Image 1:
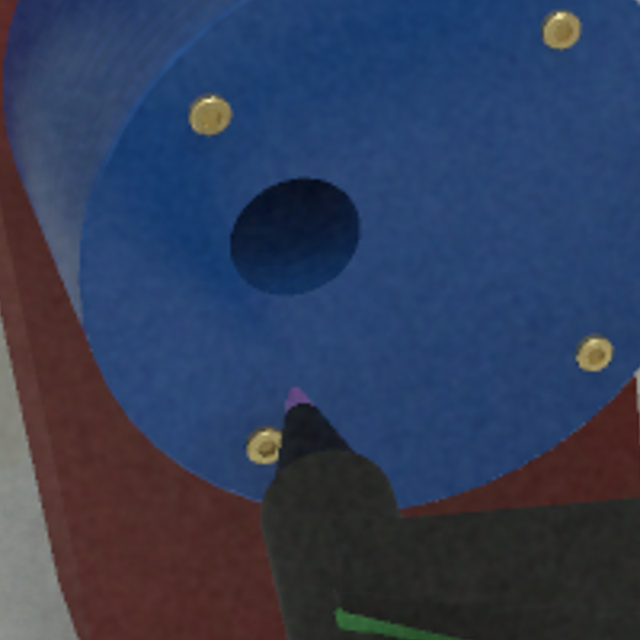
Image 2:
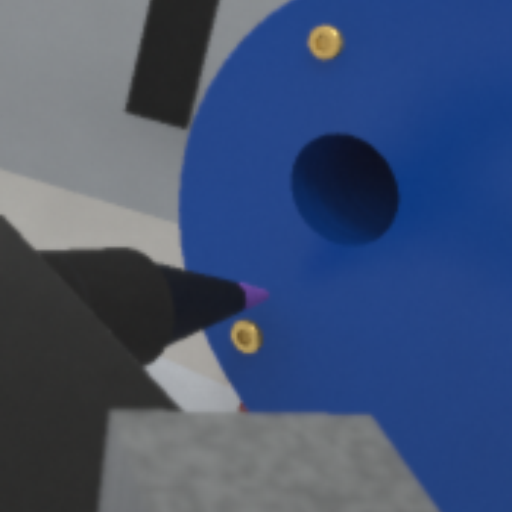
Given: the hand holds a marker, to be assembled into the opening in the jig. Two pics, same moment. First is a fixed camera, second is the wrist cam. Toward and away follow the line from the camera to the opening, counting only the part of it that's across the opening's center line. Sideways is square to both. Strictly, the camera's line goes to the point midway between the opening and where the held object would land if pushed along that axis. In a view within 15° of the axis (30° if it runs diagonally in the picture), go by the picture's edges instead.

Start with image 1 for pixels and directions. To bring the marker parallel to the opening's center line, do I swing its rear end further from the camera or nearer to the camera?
Further
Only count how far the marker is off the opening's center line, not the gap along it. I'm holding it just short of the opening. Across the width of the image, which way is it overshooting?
To the left.
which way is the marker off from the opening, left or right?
left
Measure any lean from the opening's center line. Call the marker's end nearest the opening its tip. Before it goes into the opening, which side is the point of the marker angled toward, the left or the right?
It's angled toward the right.
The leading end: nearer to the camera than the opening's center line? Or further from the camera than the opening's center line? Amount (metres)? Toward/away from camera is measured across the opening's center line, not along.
Further, 0.0149 m
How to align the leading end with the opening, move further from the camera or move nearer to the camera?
Nearer
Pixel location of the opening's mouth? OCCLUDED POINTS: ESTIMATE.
[295, 237]
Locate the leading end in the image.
[295, 392]
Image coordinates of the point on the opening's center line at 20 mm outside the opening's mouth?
[342, 322]
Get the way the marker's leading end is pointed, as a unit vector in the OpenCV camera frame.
[-0.28, -0.35, 0.89]
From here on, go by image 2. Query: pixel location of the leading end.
[264, 294]
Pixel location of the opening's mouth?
[342, 189]
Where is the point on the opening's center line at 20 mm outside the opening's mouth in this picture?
[267, 215]
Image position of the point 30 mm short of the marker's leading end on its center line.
[120, 307]
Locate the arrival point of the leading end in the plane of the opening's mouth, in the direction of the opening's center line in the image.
[286, 285]
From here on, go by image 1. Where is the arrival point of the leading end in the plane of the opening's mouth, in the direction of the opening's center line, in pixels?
[281, 365]
